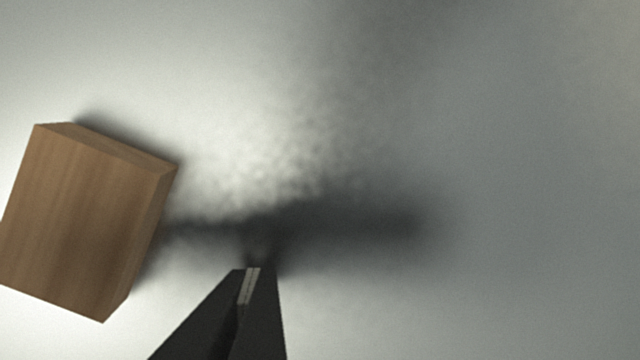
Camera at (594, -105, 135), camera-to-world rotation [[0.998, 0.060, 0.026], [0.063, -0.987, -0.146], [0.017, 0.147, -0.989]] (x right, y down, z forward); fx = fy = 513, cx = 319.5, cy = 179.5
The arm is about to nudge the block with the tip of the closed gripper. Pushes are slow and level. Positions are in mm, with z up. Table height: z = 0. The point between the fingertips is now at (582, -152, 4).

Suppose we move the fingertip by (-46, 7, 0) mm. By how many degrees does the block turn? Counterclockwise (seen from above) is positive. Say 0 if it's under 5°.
-41

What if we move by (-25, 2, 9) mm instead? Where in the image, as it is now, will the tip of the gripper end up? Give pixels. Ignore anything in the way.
(148, 280)
